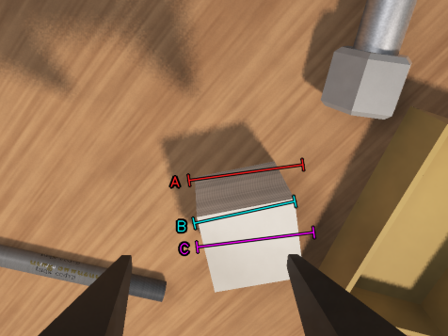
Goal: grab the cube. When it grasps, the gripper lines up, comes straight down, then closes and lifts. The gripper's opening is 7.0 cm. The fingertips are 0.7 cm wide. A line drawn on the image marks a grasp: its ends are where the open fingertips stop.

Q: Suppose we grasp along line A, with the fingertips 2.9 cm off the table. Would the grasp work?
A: No
